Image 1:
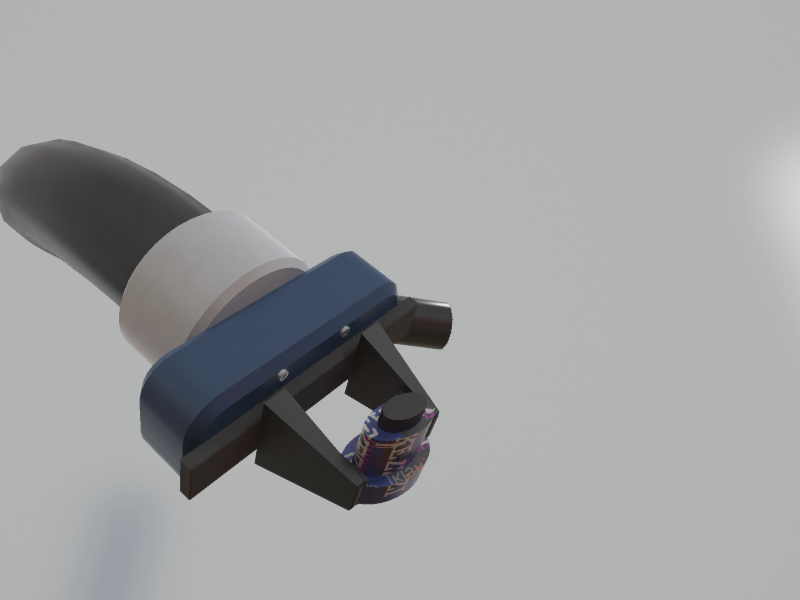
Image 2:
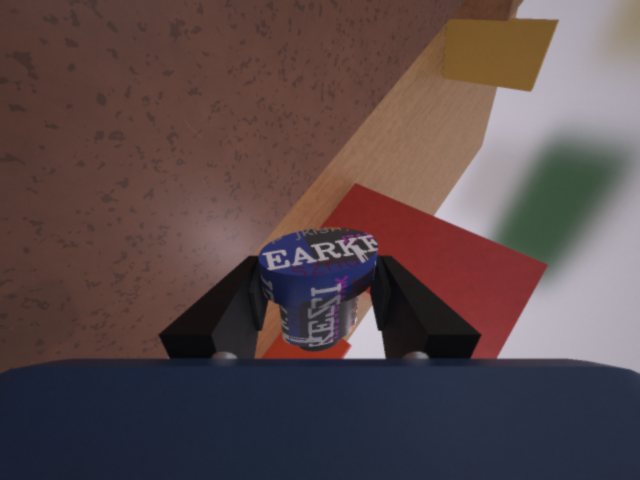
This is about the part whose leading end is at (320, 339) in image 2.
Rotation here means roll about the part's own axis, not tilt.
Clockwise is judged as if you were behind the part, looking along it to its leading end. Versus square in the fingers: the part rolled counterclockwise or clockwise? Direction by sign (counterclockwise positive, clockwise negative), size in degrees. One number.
17
